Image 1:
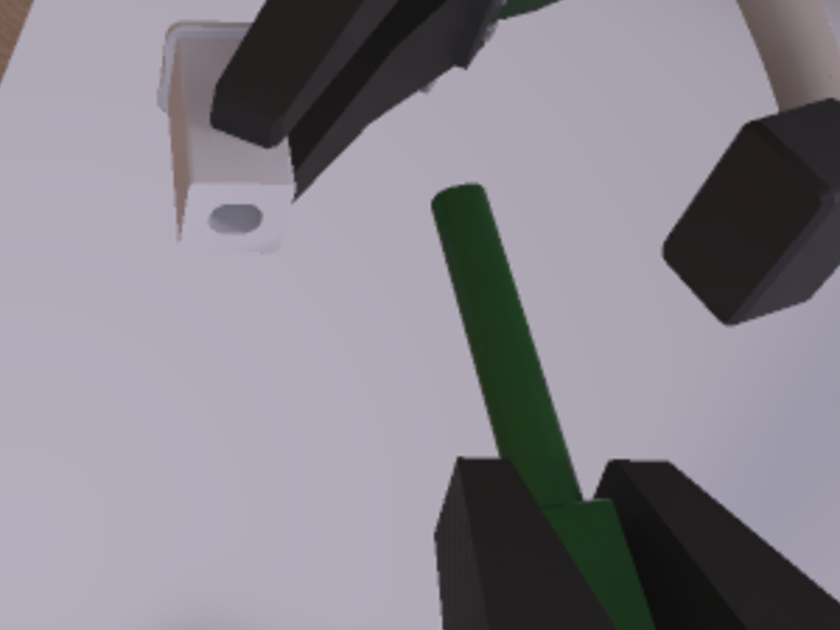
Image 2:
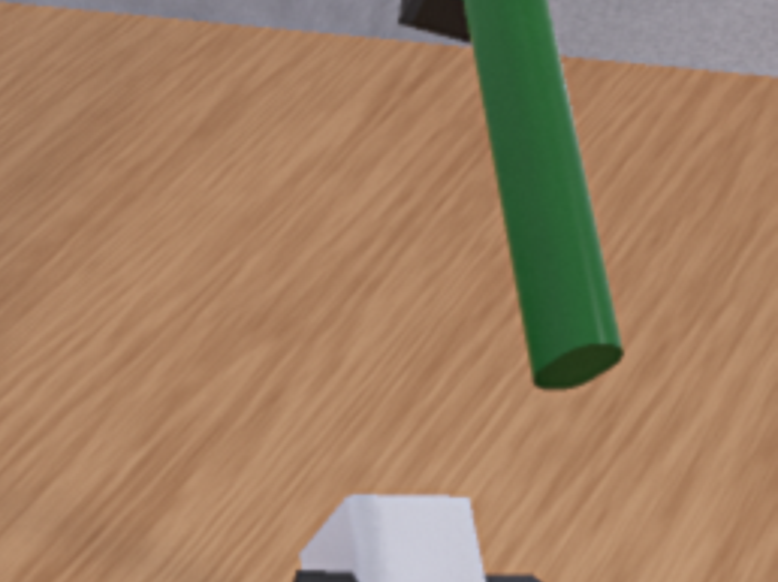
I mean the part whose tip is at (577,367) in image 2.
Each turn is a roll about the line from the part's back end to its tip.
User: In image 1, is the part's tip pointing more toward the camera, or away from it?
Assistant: away

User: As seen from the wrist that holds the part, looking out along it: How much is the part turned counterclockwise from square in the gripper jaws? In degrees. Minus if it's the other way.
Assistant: +17

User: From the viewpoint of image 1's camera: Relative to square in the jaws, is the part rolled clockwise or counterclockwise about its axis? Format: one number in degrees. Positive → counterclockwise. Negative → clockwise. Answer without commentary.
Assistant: +17
